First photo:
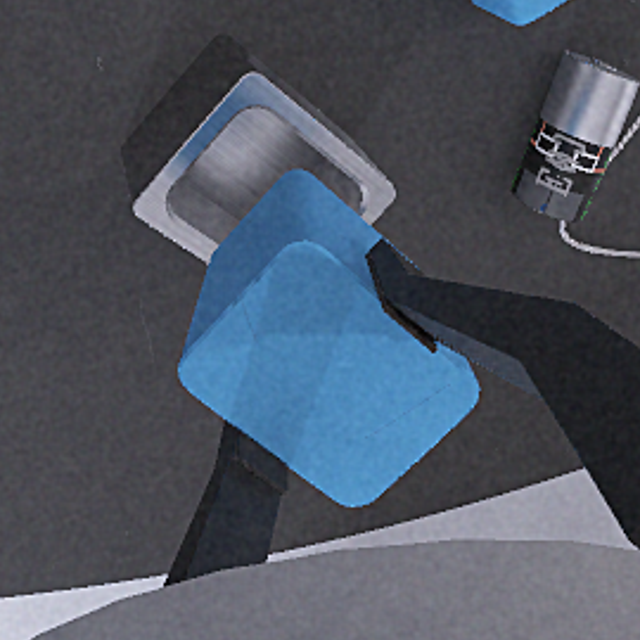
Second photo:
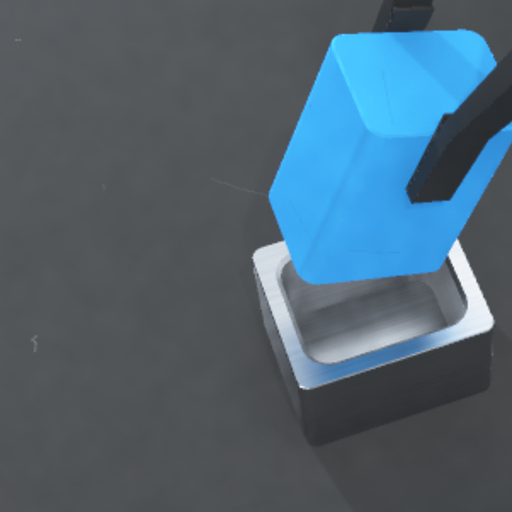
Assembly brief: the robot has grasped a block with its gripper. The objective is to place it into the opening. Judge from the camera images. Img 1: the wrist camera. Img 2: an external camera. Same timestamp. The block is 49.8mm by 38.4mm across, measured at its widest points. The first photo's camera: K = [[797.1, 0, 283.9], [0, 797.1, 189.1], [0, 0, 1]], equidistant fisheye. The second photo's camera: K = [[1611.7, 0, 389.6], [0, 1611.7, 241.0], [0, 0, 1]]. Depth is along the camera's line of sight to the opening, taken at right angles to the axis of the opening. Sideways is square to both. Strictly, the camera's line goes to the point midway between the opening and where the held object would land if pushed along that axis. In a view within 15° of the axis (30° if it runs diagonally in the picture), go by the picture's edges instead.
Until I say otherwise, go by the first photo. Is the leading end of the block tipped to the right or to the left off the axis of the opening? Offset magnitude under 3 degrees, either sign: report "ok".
right

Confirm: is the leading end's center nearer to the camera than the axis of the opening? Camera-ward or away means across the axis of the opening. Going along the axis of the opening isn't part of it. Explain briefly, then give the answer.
The first photo: leading end at (317, 272), opening at (270, 201)
The second photo: leading end at (355, 229), opening at (371, 288)
Let g be the gap along the axis, d the offset away from the first photo's camera, and s the offset to the right in the first photo
s ≈ 1.5 mm
In the first photo it looks 22.8 mm out along the axis: 0.51 g + 0.86 d - 0.01 s = 22.8
In the second photo it looks -3.6 mm across the axis (right is positive): -1.0 d - 0.08 s = -3.6
Solving: g = 38.9 mm, d = 3.5 mm
Final answer: no

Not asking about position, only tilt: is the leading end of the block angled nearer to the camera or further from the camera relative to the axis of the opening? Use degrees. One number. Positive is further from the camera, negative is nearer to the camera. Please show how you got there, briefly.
If it were straight, the block would be seen about 37° from end-on
It's seen about 18° from end-on
Its tail end leans 37 - 18 = 19° nearer to the camera, so its leading end points further from the camera
Final answer: 19

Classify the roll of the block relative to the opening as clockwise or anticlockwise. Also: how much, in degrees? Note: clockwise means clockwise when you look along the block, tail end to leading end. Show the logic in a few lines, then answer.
Across its leading end, its midline runs from (272, 319) to (363, 222)
Matched to the opening, that would run from (272, 319) to (363, 222)
So it's rolled about 0°
Final answer: 0 degrees
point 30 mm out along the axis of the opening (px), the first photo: (298, 249)
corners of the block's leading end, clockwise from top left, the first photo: (296, 163), (427, 279), (336, 372), (204, 264)
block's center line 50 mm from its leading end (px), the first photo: (326, 346)
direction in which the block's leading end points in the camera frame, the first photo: [0.00, -0.21, 0.98]
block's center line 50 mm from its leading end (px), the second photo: (406, 125)
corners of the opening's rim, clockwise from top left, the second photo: (274, 261), (425, 213), (470, 316), (313, 367)
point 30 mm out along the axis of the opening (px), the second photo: (367, 240)
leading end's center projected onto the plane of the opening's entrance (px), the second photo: (360, 292)
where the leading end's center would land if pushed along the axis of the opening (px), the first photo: (279, 207)
